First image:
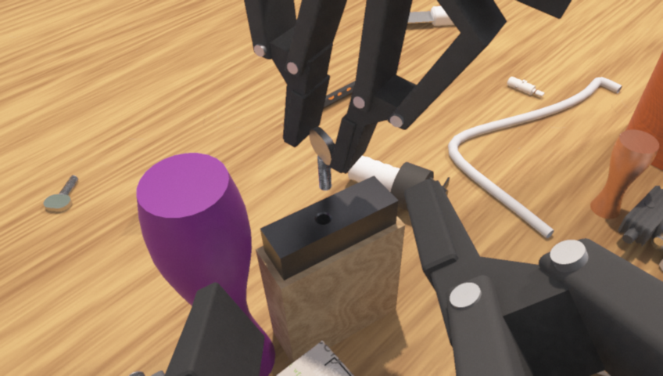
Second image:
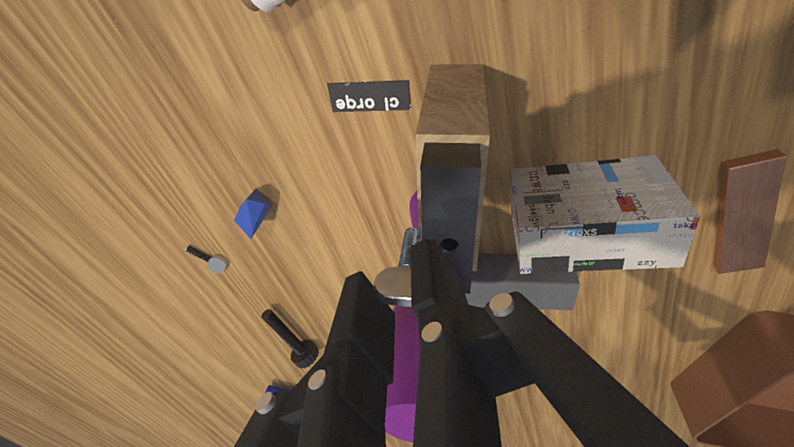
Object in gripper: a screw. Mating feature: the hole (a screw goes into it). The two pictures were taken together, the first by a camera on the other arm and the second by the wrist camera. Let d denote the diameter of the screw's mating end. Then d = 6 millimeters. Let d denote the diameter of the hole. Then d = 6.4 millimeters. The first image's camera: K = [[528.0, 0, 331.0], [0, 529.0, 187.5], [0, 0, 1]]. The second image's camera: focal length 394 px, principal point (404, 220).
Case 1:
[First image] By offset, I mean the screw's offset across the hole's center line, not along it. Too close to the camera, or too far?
Too far.
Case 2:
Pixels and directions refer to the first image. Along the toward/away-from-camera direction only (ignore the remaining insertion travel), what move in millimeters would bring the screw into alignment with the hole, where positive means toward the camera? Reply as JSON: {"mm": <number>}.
{"mm": 16}
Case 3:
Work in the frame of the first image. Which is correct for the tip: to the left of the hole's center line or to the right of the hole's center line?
Right
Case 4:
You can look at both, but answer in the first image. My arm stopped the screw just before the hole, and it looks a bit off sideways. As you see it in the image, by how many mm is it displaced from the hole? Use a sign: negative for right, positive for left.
-2 mm
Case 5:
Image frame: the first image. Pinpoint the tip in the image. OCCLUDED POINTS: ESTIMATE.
(325, 186)
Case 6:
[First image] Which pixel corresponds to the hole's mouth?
(323, 218)
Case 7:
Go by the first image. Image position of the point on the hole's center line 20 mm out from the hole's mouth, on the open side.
(321, 186)
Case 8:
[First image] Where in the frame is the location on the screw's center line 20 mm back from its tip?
(323, 154)
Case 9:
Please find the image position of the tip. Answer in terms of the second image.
(412, 232)
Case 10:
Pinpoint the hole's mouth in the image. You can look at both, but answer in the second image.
(449, 245)
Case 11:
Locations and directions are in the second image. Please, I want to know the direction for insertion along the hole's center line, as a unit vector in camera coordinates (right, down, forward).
[0.12, -0.63, 0.77]
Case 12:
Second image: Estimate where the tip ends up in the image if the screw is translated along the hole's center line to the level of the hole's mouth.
(413, 225)
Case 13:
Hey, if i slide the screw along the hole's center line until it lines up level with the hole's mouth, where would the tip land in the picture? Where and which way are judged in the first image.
(325, 192)
